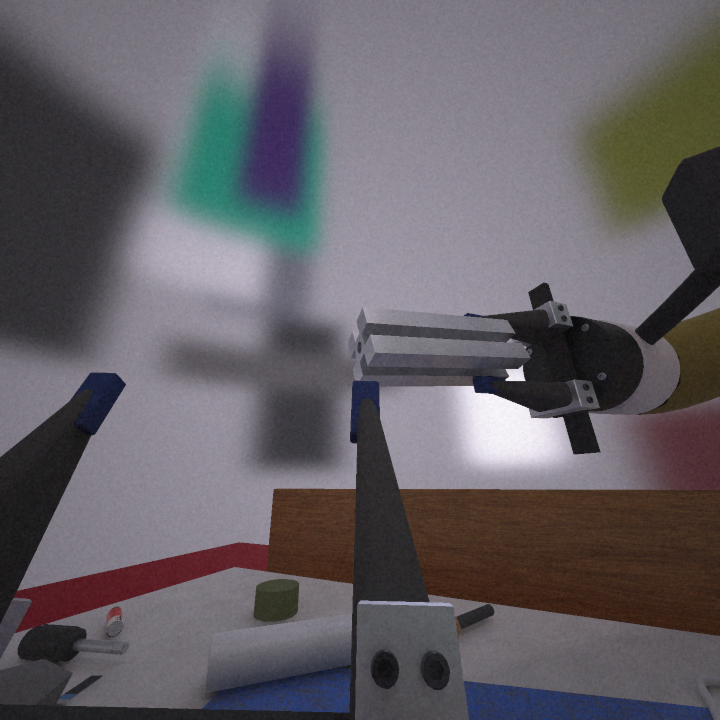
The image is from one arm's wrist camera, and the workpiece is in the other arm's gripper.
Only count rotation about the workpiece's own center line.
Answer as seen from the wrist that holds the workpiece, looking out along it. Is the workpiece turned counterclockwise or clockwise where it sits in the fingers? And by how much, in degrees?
16 deg clockwise
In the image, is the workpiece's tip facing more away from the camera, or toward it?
Toward
